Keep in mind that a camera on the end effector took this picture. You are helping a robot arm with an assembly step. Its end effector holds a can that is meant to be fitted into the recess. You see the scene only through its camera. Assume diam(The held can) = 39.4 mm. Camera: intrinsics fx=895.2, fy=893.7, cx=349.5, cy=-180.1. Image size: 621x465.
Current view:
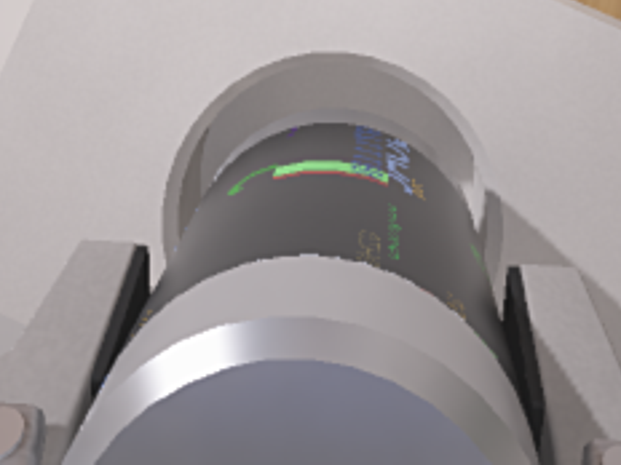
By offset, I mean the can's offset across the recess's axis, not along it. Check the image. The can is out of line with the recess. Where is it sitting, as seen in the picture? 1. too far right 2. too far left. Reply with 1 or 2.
1

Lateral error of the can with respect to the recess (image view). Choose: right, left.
Right

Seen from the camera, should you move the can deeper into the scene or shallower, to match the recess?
Shallower

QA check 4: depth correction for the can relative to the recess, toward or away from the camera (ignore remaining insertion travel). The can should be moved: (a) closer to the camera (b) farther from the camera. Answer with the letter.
a
